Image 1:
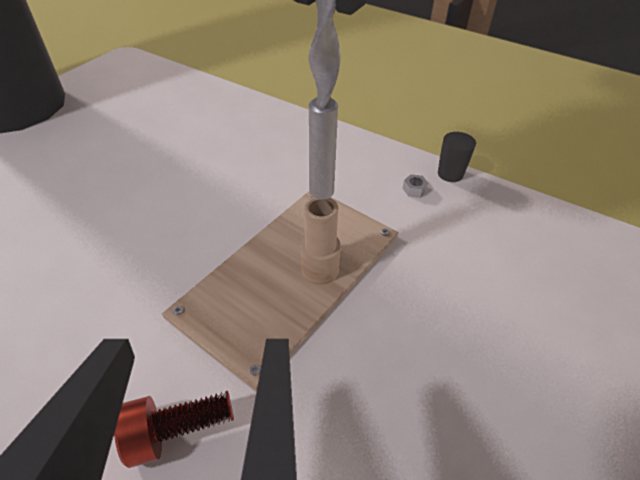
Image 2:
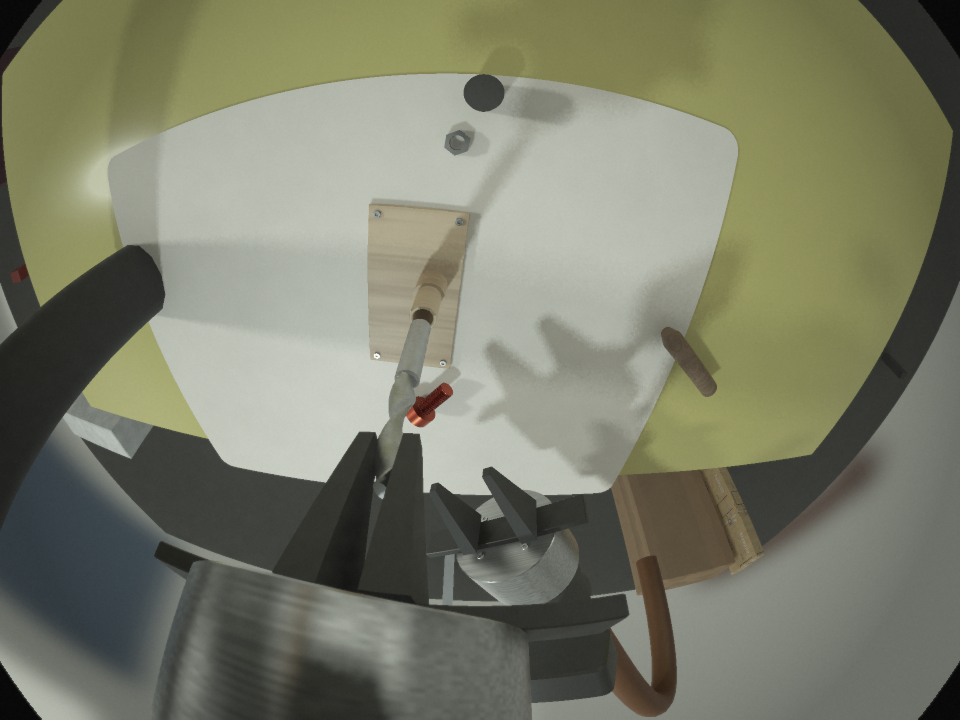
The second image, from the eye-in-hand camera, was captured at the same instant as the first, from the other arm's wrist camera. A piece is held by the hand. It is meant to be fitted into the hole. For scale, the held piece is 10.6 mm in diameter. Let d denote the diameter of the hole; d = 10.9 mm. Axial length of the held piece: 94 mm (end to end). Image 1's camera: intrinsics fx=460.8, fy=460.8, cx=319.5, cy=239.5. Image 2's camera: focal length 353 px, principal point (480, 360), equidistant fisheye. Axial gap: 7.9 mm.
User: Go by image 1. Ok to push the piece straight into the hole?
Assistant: Yes. It's lined up and straight, so guide it straight in.

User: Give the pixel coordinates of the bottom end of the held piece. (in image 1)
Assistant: (321, 192)

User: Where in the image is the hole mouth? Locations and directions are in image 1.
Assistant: (321, 206)

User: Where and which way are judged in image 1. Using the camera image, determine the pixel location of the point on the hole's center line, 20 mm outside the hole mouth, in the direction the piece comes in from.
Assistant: (322, 170)

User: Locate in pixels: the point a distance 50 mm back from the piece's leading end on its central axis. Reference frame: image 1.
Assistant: (323, 82)

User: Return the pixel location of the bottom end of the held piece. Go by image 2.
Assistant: (420, 326)

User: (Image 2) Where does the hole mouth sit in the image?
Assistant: (422, 318)

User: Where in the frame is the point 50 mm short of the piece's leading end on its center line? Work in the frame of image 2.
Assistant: (403, 394)

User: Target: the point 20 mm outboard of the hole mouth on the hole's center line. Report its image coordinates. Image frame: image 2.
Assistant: (417, 340)

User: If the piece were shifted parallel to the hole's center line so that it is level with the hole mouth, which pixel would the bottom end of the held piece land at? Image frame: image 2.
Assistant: (422, 318)

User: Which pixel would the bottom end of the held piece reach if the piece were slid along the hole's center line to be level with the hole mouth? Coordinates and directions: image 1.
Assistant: (321, 206)
